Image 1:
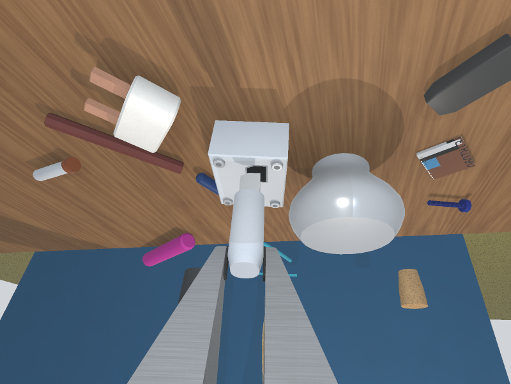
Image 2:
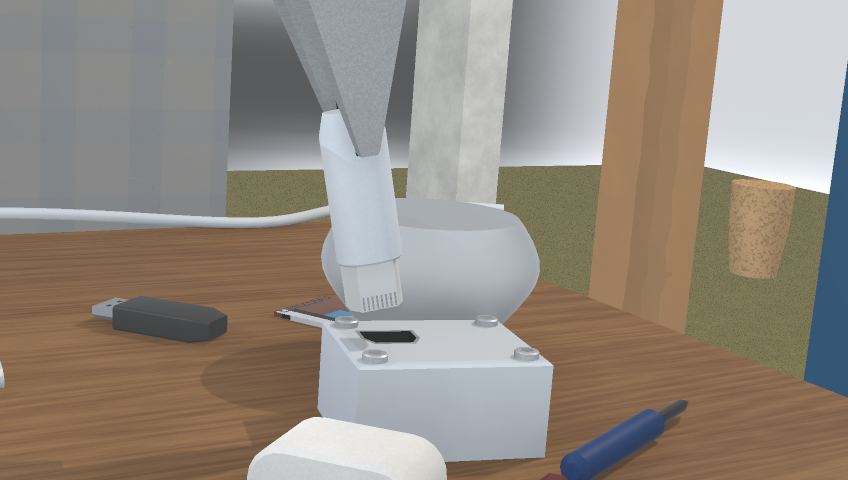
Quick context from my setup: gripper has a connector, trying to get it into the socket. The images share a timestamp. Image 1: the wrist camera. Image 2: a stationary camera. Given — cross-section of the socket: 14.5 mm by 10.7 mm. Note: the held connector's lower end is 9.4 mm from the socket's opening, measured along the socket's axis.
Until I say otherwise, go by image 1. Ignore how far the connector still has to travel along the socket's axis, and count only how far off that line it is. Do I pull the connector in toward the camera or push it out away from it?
Push it out away from the camera, 4.7 mm.
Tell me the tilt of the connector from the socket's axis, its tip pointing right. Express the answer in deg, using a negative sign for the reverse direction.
-1.9
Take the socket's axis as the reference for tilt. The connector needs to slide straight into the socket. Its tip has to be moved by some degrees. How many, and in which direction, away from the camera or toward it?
11.2 degrees, toward the camera.
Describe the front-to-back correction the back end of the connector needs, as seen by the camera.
Leaning away from the camera
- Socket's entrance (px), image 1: [256, 174]
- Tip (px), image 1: [250, 182]
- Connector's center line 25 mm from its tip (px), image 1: [248, 218]
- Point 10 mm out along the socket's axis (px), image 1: [255, 188]
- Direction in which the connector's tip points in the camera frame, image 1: [0.02, -0.74, 0.67]
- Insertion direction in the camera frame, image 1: [0.08, -0.85, 0.51]
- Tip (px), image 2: [376, 305]
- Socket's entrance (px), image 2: [389, 336]
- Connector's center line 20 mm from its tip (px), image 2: [366, 232]
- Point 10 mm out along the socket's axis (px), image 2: [392, 301]
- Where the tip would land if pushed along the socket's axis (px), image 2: [374, 339]
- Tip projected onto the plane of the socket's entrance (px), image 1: [252, 168]
